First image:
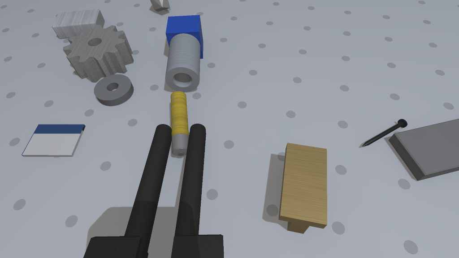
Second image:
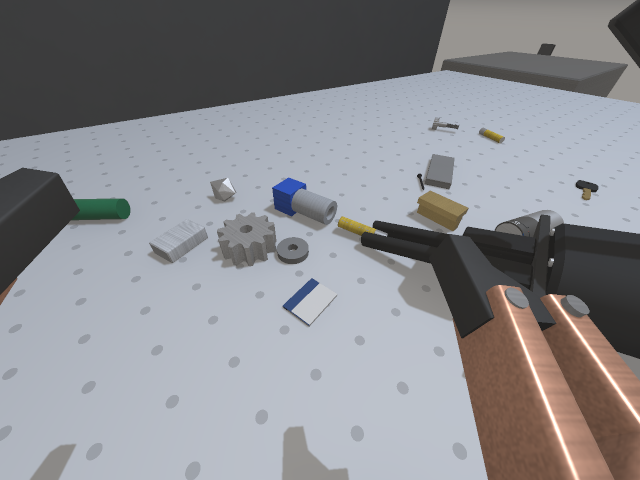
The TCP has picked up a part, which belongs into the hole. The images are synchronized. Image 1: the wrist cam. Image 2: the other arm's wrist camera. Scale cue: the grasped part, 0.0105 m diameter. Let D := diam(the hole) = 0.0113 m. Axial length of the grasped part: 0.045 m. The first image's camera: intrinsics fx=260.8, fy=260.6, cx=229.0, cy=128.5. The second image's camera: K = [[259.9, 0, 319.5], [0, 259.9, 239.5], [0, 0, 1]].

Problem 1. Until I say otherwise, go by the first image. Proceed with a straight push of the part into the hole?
Not yet. Swing the part's rear end 6 degrees left, pivoting on its tip. Move the part 1.9 mm right and 3.3 mm toward the camera. Then slide it straight in.
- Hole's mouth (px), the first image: (182, 80)
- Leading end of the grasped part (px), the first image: (178, 95)
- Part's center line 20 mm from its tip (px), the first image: (179, 119)
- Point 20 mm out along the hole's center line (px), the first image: (180, 101)
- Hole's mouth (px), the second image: (330, 213)
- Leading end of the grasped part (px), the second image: (339, 221)
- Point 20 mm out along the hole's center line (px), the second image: (349, 220)
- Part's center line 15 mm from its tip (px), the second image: (354, 227)
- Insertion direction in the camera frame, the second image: [-0.83, -0.38, 0.41]
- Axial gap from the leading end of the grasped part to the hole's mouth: 12.0 mm
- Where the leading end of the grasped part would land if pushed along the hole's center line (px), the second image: (329, 216)
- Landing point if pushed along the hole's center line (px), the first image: (179, 83)
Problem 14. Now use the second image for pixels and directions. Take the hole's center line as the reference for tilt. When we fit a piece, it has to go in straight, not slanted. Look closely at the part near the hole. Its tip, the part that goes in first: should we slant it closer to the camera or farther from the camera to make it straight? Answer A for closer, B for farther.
B
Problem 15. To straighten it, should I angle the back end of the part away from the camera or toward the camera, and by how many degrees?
Toward the camera, 6 degrees
